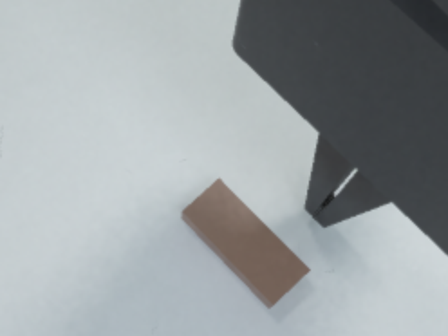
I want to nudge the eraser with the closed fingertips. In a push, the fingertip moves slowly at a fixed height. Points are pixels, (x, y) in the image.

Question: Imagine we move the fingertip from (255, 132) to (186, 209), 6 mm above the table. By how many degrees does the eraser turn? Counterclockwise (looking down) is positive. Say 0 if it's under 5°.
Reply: 33
